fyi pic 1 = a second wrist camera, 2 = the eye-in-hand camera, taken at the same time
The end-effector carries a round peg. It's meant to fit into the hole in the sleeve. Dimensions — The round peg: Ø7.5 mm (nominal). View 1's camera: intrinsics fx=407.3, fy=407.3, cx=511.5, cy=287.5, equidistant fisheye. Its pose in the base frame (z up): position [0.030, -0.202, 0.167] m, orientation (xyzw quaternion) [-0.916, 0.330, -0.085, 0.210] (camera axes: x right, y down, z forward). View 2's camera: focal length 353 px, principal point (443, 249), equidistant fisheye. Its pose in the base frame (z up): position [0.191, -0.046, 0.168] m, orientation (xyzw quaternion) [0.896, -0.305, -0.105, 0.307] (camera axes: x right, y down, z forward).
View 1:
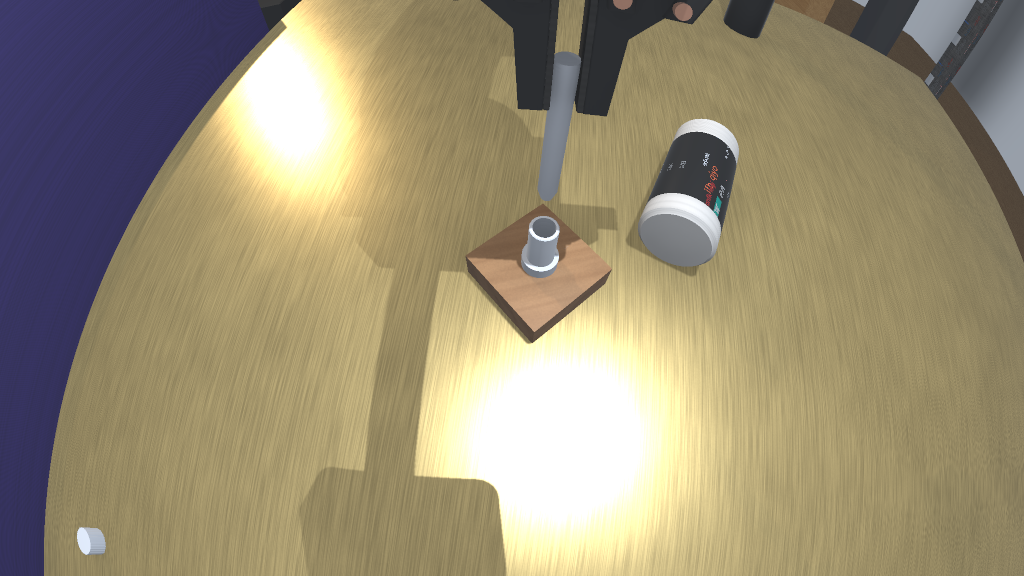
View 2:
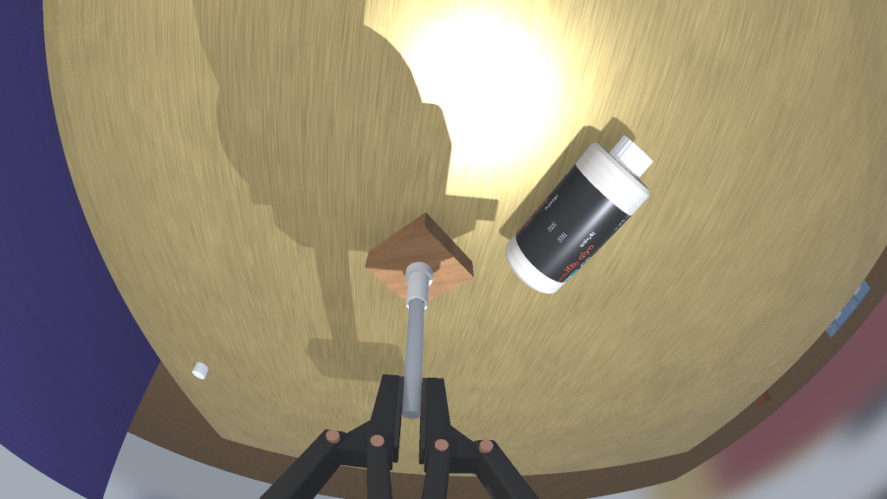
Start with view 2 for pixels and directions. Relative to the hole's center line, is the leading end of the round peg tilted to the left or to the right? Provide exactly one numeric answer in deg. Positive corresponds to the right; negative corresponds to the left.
-1

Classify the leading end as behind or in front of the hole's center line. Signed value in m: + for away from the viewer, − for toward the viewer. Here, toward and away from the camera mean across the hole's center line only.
-0.0099
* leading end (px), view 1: (546, 196)
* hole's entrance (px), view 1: (544, 227)
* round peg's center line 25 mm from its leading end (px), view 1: (553, 149)
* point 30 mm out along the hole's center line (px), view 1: (552, 174)
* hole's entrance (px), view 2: (416, 304)
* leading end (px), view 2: (417, 301)
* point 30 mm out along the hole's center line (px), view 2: (413, 351)
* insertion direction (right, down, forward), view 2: [0.00, -0.61, 0.79]
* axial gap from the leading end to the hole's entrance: 0.0067 m
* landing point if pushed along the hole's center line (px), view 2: (417, 291)
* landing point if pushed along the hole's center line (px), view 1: (544, 207)
